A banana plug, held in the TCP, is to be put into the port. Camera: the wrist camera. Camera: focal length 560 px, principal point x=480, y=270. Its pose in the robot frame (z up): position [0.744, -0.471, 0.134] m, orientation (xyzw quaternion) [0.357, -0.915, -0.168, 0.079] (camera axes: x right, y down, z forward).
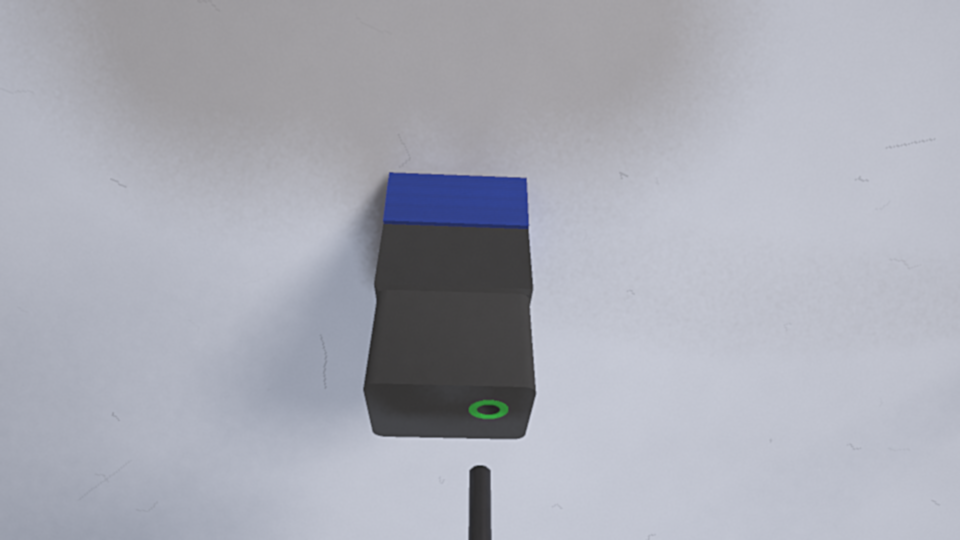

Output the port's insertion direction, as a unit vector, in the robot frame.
[0.31, -0.36, -0.88]
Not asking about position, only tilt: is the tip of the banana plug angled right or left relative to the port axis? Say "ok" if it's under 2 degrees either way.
ok
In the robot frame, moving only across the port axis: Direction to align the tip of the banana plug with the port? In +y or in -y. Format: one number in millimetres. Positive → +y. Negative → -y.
-1.3
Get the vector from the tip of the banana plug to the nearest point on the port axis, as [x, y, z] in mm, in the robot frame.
[-1.1, -1.3, 0.2]
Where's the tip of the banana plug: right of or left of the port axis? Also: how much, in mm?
Left, 1.7 mm
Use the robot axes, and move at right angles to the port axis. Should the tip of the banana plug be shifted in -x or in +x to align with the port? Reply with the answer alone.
-x
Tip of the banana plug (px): x=479, y=467
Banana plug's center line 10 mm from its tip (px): x=479, y=525
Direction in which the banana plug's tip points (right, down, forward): [0.00, -0.76, 0.65]
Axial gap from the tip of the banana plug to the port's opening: 11.3 mm
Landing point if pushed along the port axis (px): x=479, y=410
